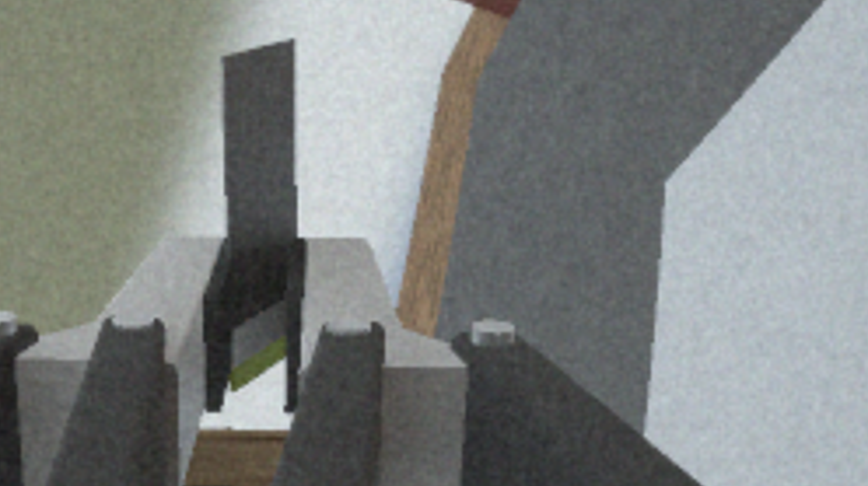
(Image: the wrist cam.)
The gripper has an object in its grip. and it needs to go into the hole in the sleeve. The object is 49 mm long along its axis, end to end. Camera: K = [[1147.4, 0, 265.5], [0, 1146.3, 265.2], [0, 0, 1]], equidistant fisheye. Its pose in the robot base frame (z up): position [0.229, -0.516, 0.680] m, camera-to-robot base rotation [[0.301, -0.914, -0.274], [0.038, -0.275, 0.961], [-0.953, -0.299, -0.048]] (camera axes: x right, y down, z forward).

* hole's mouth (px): x=229, y=438
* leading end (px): x=265, y=369
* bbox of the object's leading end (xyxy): [229, 348, 298, 392]
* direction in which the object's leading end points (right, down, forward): [0.02, 0.94, 0.34]
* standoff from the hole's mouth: 11.5 mm
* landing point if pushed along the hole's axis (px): x=263, y=438

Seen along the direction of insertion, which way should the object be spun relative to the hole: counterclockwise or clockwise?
It should be spun clockwise.

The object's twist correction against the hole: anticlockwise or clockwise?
The twist correction is clockwise.

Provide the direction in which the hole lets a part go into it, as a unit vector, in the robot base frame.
[-0.96, 0.00, -0.28]

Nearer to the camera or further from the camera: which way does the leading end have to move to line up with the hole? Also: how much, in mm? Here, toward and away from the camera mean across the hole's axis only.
0.5 mm nearer

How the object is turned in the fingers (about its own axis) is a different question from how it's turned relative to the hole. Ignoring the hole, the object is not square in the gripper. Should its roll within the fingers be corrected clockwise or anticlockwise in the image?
Anticlockwise

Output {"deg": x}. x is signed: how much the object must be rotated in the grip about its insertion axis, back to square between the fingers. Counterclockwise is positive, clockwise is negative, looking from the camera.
{"deg": 30}

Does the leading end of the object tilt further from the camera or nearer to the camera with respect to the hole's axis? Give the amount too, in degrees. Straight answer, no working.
4° further

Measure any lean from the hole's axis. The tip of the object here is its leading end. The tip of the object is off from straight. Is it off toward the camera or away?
away

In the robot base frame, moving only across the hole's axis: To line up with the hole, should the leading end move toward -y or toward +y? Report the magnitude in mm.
0.7 mm -y

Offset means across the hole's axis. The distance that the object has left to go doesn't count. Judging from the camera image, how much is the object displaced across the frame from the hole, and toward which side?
5.4 mm toward the right

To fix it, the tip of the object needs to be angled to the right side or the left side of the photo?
It needs to be angled to the left side.

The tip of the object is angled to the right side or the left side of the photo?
It is angled to the right side.
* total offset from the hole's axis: 5.4 mm
